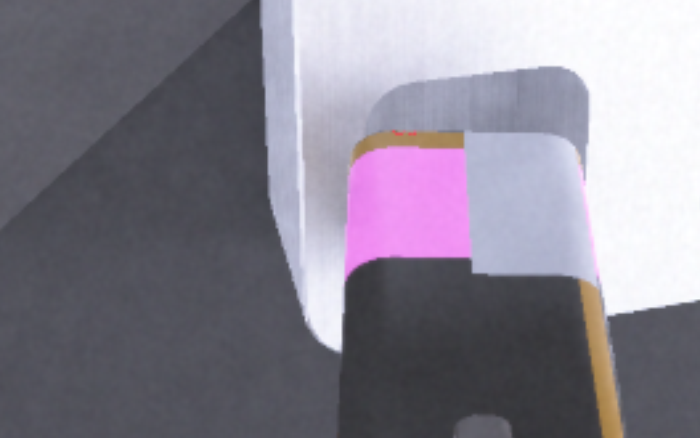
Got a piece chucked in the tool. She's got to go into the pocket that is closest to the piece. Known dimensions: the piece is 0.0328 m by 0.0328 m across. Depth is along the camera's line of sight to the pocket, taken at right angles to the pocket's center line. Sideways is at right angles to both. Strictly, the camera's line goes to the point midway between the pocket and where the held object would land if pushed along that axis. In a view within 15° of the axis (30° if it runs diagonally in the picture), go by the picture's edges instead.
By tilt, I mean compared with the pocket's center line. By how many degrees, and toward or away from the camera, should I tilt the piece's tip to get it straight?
5 degrees, away from the camera.
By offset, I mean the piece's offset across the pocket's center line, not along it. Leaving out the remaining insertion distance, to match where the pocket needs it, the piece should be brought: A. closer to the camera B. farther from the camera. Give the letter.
B
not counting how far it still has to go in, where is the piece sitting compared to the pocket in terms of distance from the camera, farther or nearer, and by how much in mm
nearer, 4 mm
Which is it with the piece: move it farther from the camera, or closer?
Move it farther from the camera, 4 mm.
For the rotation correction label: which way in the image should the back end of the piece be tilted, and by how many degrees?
Right, 18°
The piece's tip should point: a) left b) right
a
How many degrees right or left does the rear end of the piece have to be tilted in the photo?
18° right.
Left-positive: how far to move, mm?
-5 mm
